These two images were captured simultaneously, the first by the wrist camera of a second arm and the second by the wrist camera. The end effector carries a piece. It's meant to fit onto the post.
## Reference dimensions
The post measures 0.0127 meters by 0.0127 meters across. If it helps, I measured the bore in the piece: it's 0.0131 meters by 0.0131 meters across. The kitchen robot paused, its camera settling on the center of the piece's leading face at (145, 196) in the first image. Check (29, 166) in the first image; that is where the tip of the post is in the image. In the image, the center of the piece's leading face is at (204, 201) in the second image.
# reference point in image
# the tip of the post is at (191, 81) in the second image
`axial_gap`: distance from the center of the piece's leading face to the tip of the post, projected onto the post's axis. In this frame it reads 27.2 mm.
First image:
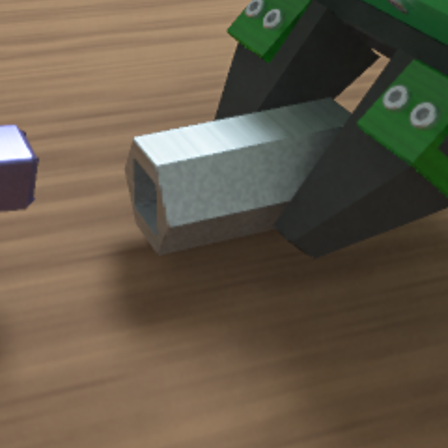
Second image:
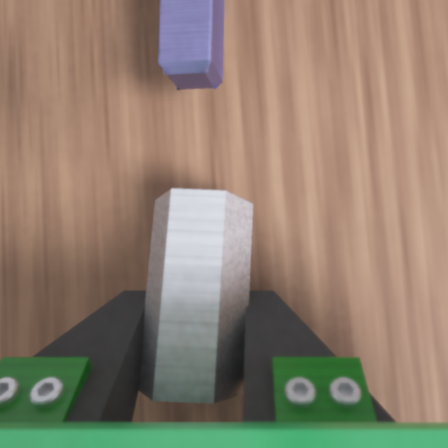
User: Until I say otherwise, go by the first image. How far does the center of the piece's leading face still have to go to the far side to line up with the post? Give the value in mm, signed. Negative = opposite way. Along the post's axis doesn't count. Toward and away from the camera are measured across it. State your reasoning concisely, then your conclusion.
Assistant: The first image: leading end at (145, 196), post at (29, 166)
The second image: leading end at (204, 201), post at (191, 81)
Let g be the gap along the axis, d the offset away from the first image's camera, and s the offset downward in the first image
s ≈ 8.5 mm
In the first image it looks 23.9 mm out along the axis: 0.96 g - 0.29 d + 0.01 s = 23.9
In the second image it looks 4.0 mm across the axis (right is positive): 0.93 d - 0.36 s = 4.0
Solving: g = 27.1 mm, d = 7.6 mm
So: -7.6
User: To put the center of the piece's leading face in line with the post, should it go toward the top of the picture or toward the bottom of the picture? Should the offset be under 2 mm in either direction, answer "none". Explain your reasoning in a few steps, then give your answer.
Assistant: Leading end at (145, 196), post at (29, 166)
Gap along the axis ≈ 27.2 mm
Pushed straight on, it lands at (23, 208)
Its miss has a component of 41.8 px toward the bottom of the picture
Scale that way ≈ 4.93 px/mm
Offset = 41.8 / 4.93 = 8.5 mm
So: up
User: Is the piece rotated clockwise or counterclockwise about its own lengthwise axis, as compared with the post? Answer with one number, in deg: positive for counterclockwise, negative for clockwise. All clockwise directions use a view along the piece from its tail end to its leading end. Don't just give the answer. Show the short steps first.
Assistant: Across its leading end, its midline runs from (143, 151) to (146, 239)
Matched to the post, that would run from (146, 155) to (143, 235)
So it's rolled about 8° clockwise
So: -8
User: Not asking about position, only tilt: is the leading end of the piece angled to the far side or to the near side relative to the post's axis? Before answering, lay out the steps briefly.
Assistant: Leading end at (145, 196)
30 mm back along its center line: (274, 168)
If it were straight, that would be at (270, 184)
The difference has a component of 6.8 px to the near side
At about 2.37 px/mm, that's 6.8 / 2.37 = 2.9 mm
Its tail end leans asin(2.9 / 30) = 6° that way, so its leading end points to the far side
So: far side
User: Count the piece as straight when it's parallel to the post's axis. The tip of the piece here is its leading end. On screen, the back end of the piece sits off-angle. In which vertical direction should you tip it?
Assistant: Down
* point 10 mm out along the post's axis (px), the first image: (76, 161)
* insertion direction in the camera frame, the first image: [-0.97, 0.07, -0.25]
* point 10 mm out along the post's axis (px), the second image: (190, 122)
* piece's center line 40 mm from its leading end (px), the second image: (192, 362)
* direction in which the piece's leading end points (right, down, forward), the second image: [0.04, -0.98, 0.21]
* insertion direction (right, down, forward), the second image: [0.01, -1.00, 0.07]
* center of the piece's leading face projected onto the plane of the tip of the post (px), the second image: (206, 99)
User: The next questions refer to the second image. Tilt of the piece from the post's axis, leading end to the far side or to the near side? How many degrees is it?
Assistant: far side, 8°
